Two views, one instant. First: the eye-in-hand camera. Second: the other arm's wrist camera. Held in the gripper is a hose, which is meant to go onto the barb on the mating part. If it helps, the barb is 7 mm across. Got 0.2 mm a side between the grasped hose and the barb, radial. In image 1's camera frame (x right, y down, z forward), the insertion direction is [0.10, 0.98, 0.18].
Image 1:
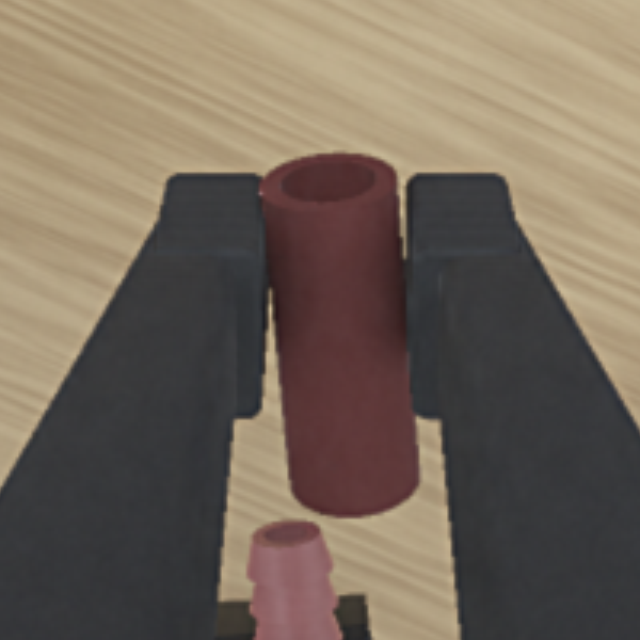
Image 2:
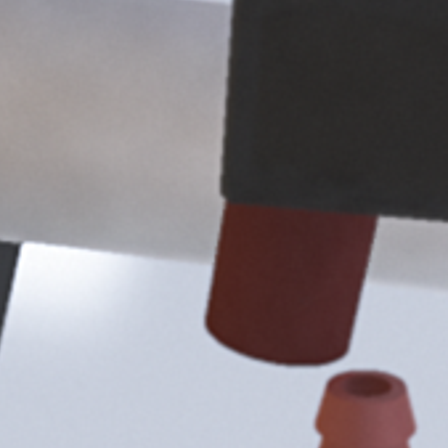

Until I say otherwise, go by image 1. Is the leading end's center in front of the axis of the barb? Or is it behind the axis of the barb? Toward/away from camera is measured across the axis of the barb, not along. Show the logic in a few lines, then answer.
Image 1: leading end at [355, 483], barb at [286, 533]
Image 2: leading end at [276, 337], barb at [366, 385]
Let g be the gap along the axis, d the offset away from image 1's camera, and s the offset to the right in image 1
s ≈ 5.9 mm
In image 1 it looks 3.3 mm out along the axis: 0.92 g + 0.38 d - 0.01 s = 3.3
In image 2 it looks -6.5 mm across the axis (right is positive): -1.0 d - 0.08 s = -6.5
Solving: g = 1.2 mm, d = 6.0 mm
Final answer: Behind

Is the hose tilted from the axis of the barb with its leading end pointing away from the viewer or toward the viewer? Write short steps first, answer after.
If it were straight, the hose would be seen about 68° from end-on
It's seen about 58° from end-on
Its rear end leans 68 - 58 = 10° toward the viewer, so its leading end points away from the viewer
Final answer: Away
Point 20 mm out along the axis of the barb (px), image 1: [258, 287]
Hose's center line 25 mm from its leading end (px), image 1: [330, 203]
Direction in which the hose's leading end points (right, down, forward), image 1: [0.09, 0.93, 0.36]
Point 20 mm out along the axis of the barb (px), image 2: [374, 87]
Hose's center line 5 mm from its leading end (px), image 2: [289, 272]
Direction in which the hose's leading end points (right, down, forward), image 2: [-0.18, 0.93, 0.32]
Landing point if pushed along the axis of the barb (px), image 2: [276, 351]
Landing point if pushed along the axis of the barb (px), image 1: [356, 496]

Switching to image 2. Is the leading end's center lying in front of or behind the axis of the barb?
Behind
